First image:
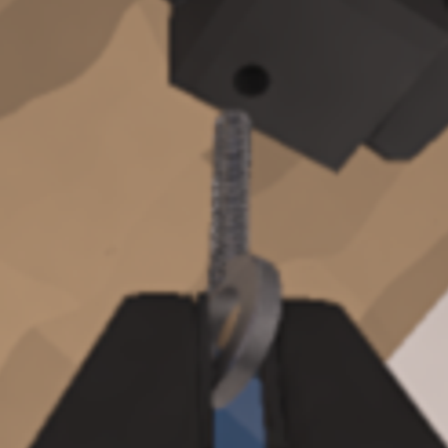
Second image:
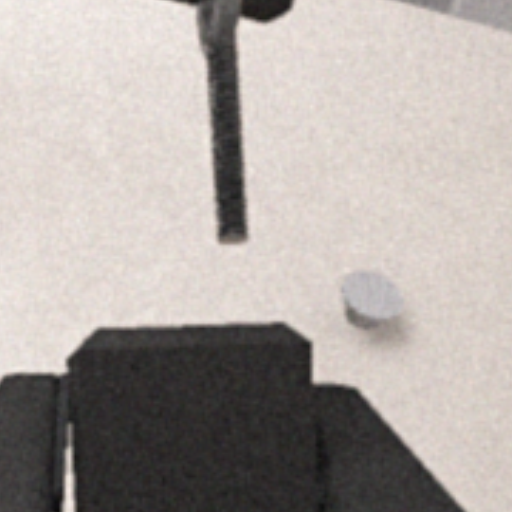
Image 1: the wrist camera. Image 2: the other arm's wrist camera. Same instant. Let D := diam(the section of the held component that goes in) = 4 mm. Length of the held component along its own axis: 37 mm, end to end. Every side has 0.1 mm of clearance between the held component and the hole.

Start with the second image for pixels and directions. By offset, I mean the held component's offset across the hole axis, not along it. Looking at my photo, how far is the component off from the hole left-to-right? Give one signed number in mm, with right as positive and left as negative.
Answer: +2.8 mm

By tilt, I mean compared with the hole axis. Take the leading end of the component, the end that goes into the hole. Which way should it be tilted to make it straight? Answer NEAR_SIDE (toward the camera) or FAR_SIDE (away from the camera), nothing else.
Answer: FAR_SIDE

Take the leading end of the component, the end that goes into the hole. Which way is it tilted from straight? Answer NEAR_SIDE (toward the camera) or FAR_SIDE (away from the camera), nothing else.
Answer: NEAR_SIDE

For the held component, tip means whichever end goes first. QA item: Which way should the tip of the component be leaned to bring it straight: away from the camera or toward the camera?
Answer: The tip should be leaned 5° away from the camera.

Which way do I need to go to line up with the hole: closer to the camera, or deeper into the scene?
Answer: Closer to the camera.
